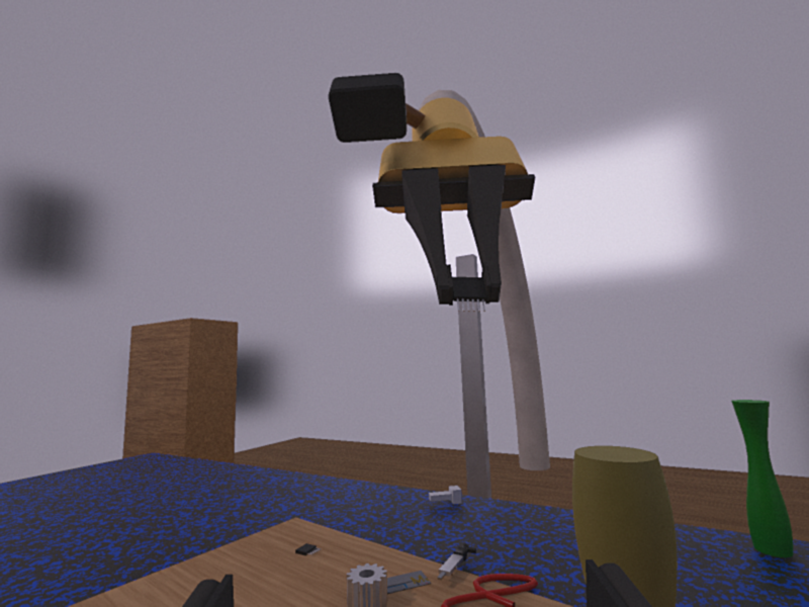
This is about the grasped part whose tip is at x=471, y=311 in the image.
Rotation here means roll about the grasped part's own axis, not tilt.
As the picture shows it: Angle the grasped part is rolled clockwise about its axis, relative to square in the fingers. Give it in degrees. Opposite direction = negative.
5
